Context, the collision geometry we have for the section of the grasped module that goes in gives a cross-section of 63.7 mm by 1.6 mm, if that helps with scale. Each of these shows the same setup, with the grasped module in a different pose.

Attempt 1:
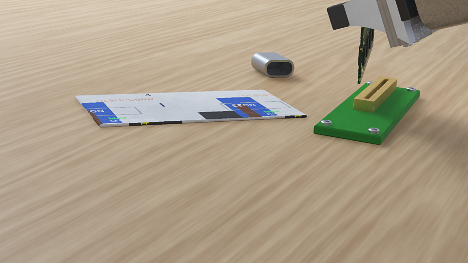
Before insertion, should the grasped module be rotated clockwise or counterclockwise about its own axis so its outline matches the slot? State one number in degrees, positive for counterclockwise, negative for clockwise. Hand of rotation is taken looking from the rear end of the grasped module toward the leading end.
-7

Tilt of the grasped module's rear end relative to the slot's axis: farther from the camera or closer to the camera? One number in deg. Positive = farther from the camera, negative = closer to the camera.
-12
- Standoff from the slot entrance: 15 mm

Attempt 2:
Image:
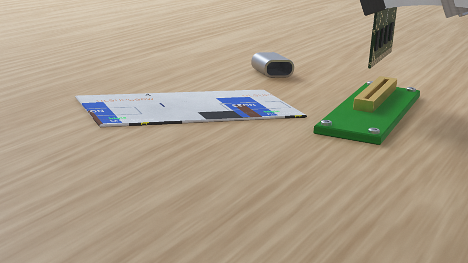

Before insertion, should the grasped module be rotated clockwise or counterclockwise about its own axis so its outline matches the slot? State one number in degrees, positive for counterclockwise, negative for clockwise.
0

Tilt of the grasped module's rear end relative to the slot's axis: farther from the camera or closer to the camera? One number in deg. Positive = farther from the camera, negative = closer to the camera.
0
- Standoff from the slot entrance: 18 mm

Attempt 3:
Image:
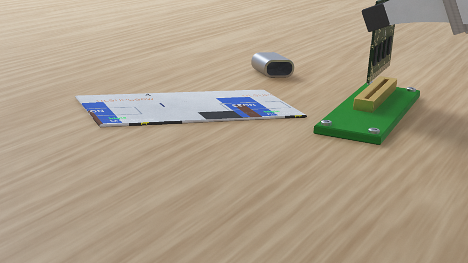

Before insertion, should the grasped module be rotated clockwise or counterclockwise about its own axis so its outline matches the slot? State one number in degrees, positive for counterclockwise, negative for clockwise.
0

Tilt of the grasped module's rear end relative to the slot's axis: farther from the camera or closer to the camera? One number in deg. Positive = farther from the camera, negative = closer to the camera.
0
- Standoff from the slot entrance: 9 mm

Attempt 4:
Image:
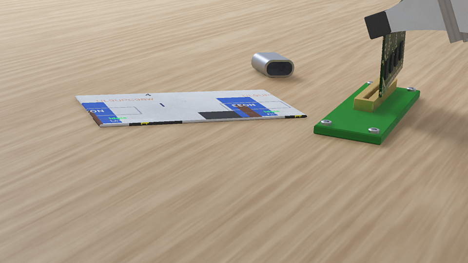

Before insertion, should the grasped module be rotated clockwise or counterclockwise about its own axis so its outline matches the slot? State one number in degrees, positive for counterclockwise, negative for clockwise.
0

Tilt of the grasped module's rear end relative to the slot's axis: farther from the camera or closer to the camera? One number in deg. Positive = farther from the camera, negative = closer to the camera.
-7
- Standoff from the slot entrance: 5 mm

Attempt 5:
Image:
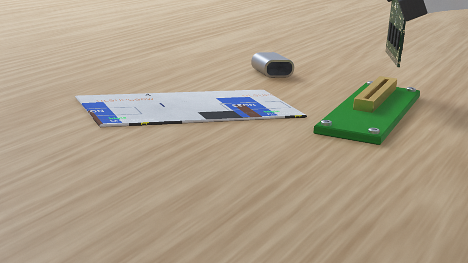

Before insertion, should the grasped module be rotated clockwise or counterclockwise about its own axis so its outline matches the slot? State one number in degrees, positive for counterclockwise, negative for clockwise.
-18

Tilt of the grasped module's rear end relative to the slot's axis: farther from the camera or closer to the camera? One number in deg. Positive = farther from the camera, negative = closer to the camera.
2
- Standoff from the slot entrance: 15 mm
